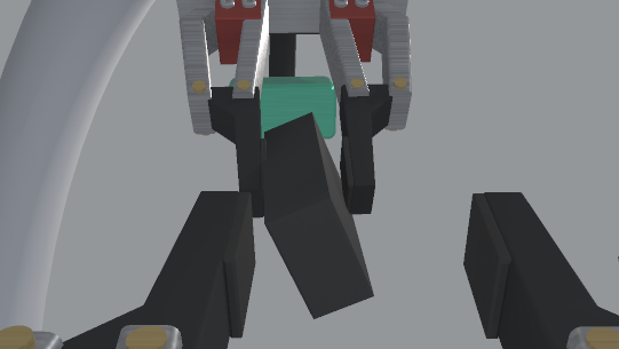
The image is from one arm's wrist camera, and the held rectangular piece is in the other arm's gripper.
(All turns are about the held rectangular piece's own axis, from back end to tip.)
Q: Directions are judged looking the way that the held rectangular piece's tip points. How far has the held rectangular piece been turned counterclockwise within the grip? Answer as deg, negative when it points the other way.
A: -22

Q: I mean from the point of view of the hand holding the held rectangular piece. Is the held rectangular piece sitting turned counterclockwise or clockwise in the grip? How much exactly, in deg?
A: clockwise, 22°

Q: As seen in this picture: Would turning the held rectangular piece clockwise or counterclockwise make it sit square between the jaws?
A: clockwise

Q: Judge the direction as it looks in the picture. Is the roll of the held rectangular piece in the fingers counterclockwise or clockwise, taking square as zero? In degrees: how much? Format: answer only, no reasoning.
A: counterclockwise, 22°
